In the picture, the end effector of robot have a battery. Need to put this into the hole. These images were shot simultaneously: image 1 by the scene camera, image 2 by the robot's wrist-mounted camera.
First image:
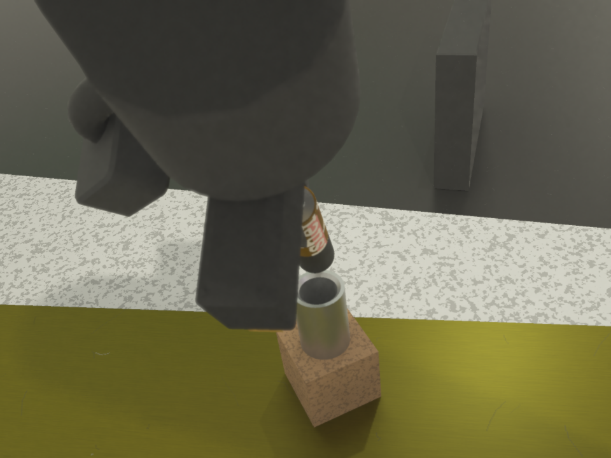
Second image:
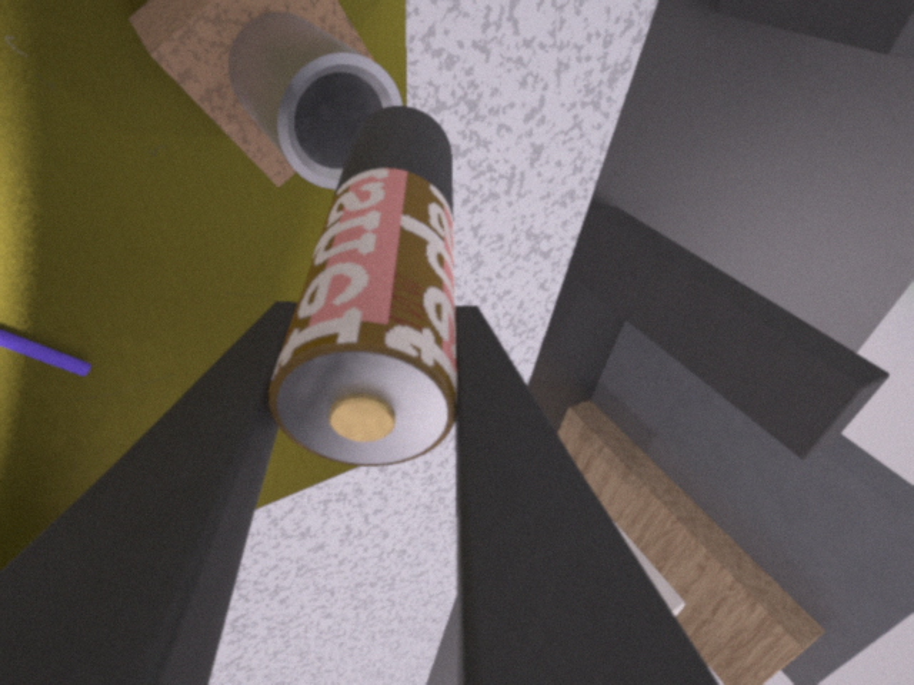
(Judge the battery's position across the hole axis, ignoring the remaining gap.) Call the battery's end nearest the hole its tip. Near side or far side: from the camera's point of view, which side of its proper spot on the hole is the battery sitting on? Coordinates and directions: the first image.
Far side
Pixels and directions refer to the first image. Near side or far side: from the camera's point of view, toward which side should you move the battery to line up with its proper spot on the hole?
Near side
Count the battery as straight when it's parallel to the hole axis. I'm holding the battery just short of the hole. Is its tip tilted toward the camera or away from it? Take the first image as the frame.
Away from the camera.
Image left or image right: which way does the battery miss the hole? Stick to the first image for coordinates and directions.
Image right
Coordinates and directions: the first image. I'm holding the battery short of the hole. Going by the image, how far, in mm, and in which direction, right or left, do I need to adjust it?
1.3 mm, left
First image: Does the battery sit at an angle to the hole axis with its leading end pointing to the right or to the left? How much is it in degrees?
Right, 5.6°
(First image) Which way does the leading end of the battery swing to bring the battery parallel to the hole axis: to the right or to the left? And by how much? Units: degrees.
Left, 5.6°
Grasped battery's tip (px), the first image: [315, 255]
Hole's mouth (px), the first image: [317, 288]
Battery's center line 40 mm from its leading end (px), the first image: [303, 229]
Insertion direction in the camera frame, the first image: [0.11, 0.77, 0.63]
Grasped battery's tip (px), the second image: [402, 156]
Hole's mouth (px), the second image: [344, 125]
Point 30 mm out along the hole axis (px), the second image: [402, 176]
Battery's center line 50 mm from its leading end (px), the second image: [379, 304]
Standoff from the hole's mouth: 20.7 mm
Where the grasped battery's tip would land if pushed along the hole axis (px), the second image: [362, 124]
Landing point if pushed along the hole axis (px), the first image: [319, 282]
